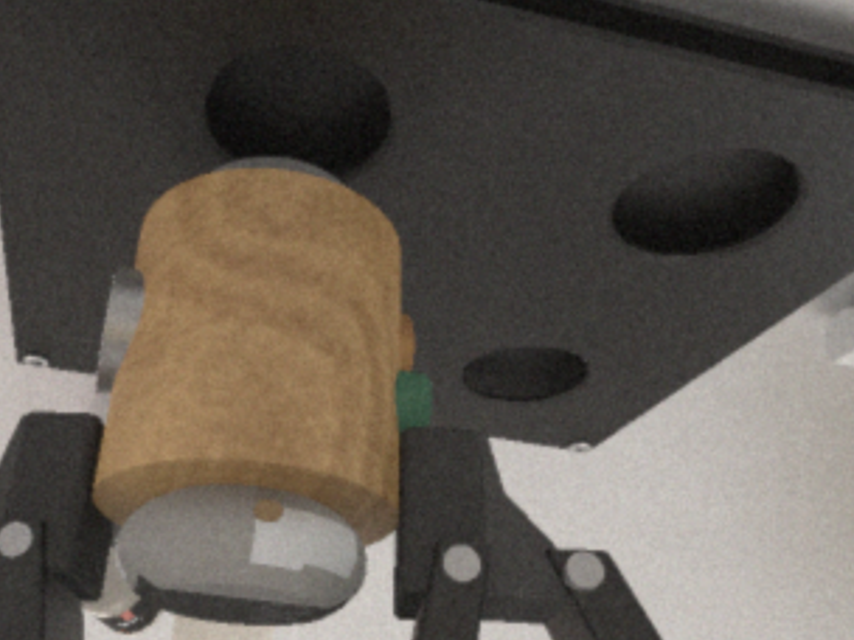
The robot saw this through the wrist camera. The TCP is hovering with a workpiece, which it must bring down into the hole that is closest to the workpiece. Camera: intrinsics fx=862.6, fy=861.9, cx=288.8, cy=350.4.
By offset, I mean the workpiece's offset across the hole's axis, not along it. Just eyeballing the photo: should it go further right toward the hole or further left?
It should go further right.

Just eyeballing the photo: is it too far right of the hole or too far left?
It's too far left.

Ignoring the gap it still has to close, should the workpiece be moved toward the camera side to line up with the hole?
Yes
